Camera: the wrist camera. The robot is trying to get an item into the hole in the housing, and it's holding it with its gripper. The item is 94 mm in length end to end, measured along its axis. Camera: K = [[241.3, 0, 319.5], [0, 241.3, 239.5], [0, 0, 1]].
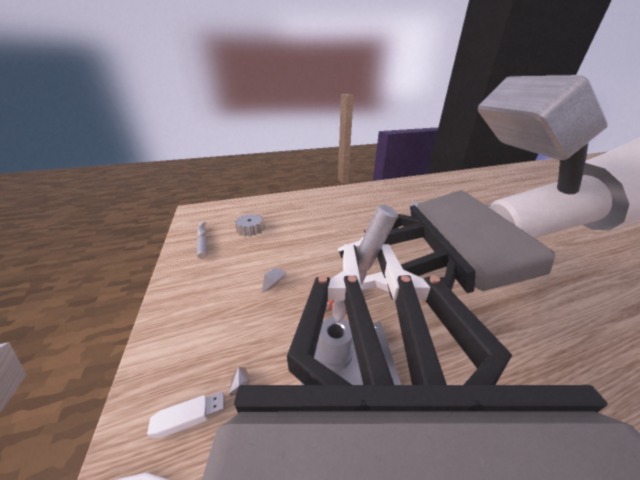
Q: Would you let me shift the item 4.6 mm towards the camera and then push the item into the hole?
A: Not yet. Tilt the item's rear end 16 deg left, pivoting on its lower end. Then make that move, and push it straight in.
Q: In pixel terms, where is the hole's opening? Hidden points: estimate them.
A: (336, 330)
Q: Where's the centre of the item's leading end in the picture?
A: (336, 315)
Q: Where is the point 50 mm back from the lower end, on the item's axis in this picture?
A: (360, 267)
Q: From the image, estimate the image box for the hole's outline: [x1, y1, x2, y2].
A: [327, 323, 344, 337]
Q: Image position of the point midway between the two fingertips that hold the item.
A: (366, 250)
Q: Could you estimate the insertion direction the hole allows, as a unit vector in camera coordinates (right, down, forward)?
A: [0.00, 0.84, 0.55]
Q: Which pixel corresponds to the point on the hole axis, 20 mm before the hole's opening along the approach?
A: (336, 313)
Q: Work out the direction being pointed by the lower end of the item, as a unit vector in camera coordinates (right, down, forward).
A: [-0.28, 0.80, 0.52]
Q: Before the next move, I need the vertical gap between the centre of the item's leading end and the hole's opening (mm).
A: 12.3 mm
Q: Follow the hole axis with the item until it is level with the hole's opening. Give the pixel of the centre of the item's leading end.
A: (335, 325)
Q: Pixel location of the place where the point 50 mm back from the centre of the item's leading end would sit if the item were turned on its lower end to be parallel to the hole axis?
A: (338, 265)
